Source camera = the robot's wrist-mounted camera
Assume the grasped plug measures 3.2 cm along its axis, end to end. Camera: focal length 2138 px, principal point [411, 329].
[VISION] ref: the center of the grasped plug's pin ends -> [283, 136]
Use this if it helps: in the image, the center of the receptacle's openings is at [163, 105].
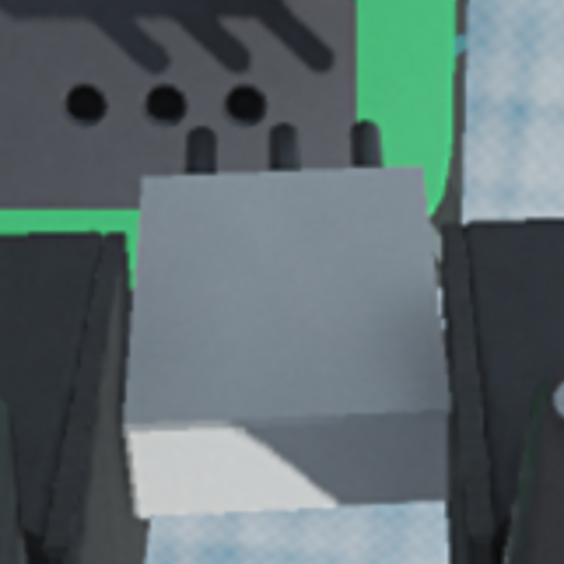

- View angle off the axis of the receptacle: 21.4°
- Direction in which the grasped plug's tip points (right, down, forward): [-0.06, -0.60, 0.80]
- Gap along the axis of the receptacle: 4 mm
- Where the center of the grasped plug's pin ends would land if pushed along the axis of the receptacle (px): [285, 111]

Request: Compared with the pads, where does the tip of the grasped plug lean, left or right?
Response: Left

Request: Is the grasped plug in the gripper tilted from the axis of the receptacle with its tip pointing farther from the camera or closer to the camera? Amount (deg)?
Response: Closer, 9.5°

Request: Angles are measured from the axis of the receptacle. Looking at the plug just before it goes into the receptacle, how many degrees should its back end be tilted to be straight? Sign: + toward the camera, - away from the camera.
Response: +9.5°

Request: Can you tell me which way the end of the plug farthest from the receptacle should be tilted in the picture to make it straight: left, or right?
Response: Left

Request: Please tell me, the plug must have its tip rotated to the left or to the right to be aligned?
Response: To the right.

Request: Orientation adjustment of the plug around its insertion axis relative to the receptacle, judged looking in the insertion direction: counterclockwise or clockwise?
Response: clockwise

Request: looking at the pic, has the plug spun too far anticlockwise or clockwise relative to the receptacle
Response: anticlockwise

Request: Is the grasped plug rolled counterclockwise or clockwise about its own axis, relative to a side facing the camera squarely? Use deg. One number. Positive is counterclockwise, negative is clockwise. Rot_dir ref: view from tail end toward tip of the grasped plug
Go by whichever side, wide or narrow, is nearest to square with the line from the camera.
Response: 1.6
